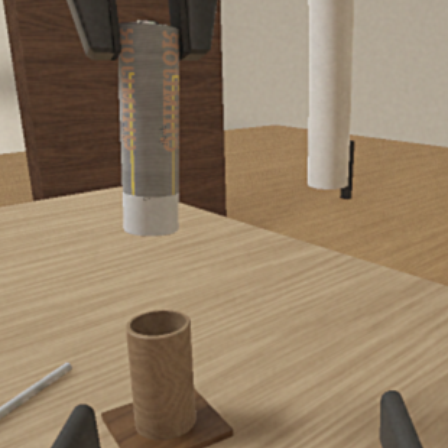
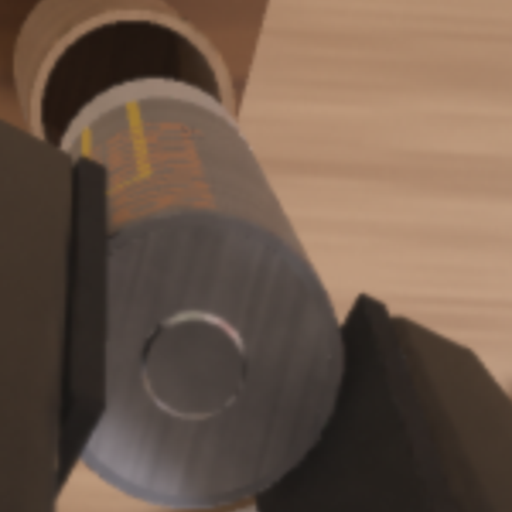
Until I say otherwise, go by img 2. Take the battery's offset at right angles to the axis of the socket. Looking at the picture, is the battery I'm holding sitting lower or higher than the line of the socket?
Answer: lower
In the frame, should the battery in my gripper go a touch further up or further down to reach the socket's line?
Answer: up
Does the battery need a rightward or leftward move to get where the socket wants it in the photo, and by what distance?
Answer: Rightward, 1.1 mm
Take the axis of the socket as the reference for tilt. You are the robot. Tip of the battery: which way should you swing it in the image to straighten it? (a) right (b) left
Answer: b
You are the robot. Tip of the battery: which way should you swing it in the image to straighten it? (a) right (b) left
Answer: b
